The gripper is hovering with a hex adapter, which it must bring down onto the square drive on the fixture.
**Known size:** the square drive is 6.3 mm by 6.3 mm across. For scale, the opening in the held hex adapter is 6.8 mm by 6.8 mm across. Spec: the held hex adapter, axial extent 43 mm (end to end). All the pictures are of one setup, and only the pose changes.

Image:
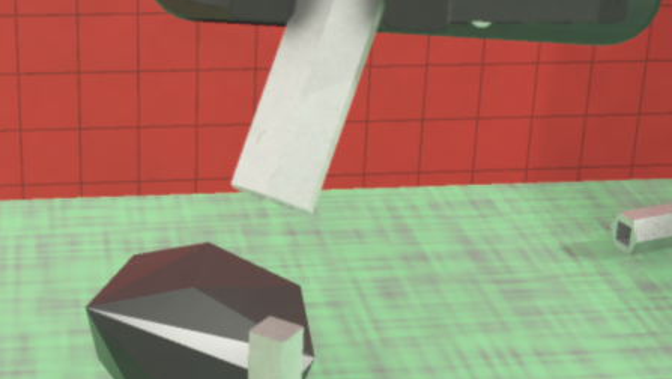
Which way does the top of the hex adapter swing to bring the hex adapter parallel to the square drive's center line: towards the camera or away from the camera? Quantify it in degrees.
towards, 25 degrees
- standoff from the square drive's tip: 20 mm

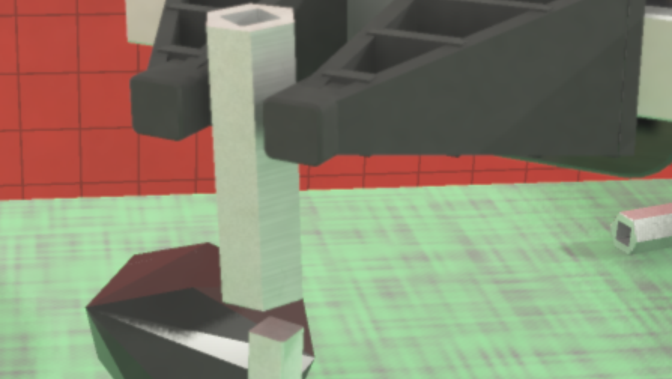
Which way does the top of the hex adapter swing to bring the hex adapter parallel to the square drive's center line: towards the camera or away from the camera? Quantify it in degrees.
away, 1 degree
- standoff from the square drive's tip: 6 mm

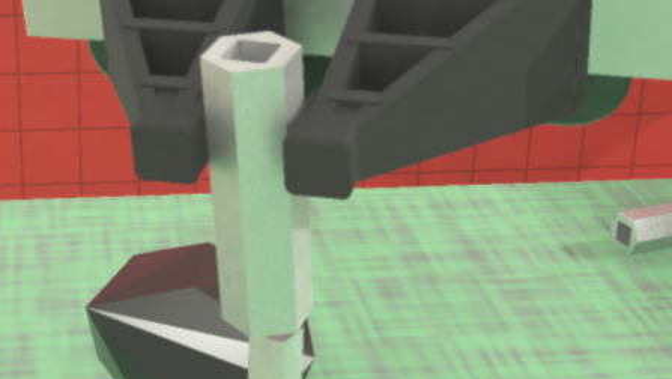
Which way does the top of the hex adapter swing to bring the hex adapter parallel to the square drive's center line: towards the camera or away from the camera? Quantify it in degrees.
away, 7 degrees
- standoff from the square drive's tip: 4 mm

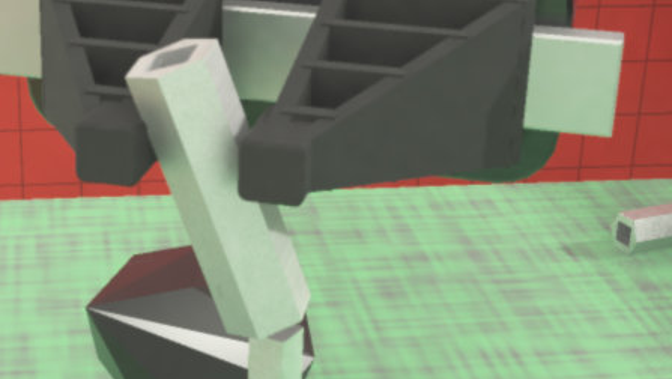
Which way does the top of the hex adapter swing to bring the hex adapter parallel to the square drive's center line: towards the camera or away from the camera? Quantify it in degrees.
away, 2 degrees
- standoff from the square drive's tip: 3 mm
